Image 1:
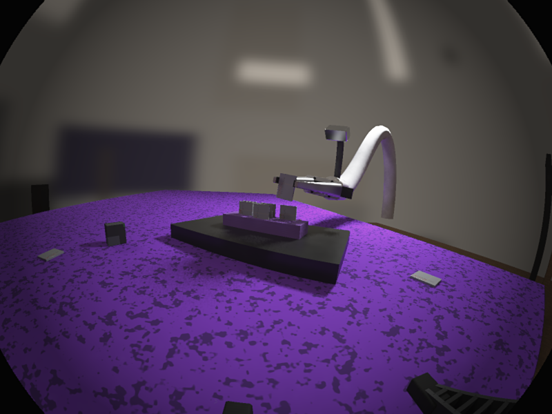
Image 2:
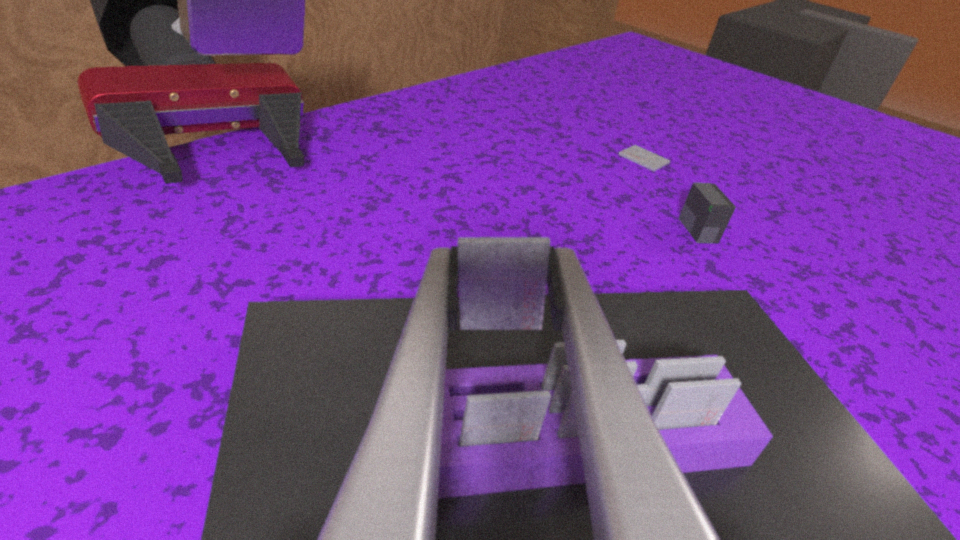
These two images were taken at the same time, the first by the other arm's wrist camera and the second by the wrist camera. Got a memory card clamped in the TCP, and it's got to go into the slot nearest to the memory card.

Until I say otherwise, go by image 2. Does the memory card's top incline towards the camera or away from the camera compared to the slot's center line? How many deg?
2 deg towards
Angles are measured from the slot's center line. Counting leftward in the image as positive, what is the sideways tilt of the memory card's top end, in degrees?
7°
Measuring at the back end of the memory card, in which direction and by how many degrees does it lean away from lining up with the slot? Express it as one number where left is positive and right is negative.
+7°
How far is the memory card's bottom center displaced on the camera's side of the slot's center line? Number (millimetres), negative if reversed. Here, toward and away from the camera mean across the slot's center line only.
+0.6
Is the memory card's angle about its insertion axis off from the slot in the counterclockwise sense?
No.
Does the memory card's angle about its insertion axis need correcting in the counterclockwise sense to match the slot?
Yes.
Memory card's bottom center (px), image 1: (283, 199)
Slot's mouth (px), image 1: (282, 221)
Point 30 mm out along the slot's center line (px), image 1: (283, 198)
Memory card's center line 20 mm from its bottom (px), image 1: (286, 183)
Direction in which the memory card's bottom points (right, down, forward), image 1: [-0.18, 0.97, 0.17]
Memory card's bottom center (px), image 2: (501, 327)
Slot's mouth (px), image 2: (487, 388)
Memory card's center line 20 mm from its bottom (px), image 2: (502, 275)
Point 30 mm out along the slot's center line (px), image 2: (501, 322)
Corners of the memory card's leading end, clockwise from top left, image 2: (460, 324), (541, 324), (541, 329), (460, 329)
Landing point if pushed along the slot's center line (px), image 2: (487, 389)
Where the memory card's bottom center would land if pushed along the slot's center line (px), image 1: (282, 221)
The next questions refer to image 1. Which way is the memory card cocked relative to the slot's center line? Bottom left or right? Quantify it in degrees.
7 deg left
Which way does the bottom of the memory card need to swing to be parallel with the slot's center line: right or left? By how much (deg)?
7 deg right
